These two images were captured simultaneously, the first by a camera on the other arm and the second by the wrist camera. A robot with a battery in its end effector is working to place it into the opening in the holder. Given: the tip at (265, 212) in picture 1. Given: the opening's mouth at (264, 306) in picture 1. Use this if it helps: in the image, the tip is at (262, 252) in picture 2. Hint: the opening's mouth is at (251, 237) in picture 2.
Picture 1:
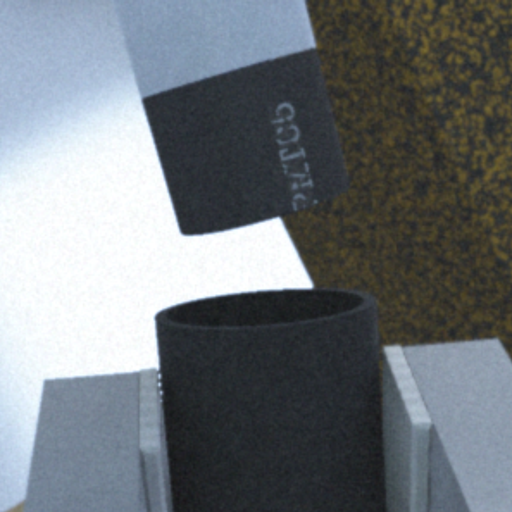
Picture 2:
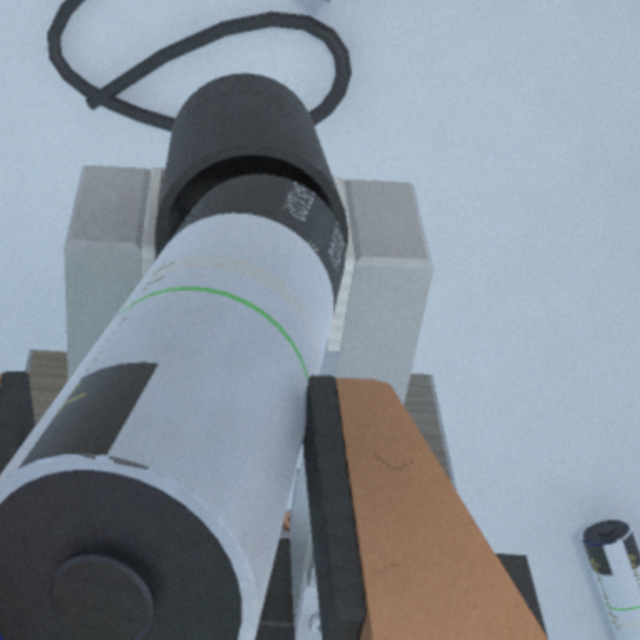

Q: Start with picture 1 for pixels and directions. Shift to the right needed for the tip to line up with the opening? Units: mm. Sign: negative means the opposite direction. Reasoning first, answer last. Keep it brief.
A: Tip at (265, 212), opening at (264, 306)
Gap along the axis ≈ 11.0 mm
Pushed straight in, it lands at (271, 303)
Its miss has a component of 7.7 px to the right
Scale that way ≈ 8.31 px/mm
Offset = 7.7 / 8.31 = 0.9 mm
Answer: -0.9
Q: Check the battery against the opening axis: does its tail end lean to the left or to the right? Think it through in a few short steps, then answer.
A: Tip at (265, 212)
20 mm back along its center line: (219, 43)
If it were straight, that would be at (252, 37)
The difference has a component of 33.2 px to the left
At about 8.72 px/mm, that's 33.2 / 8.72 = 3.8 mm
Its tail end leans asin(3.8 / 20) = 11° that way, so its tip points to the right
Answer: left
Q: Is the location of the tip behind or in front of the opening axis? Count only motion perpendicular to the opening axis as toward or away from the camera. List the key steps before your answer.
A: Picture 1: tip at (265, 212), opening at (264, 306)
Picture 2: tip at (262, 252), opening at (251, 237)
Let g be the gap along the axis, d the offset away from picture 1's camera, and s the offset to the right in picture 1
s ≈ 0.9 mm
In picture 1 it looks 11.1 mm out along the axis: 0.99 g + 0.17 d = 11.1
In picture 2 it looks 2.0 mm out along the axis: 0.33 g - 0.92 d + 0.2 s = 2.0
Solving: g = 10.9 mm, d = 1.9 mm
Answer: behind
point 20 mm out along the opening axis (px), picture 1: (251, 136)
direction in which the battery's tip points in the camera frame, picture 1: [0.28, 0.93, 0.24]
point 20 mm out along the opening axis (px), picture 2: (255, 292)
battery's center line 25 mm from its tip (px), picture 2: (226, 330)
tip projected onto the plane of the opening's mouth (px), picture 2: (259, 225)
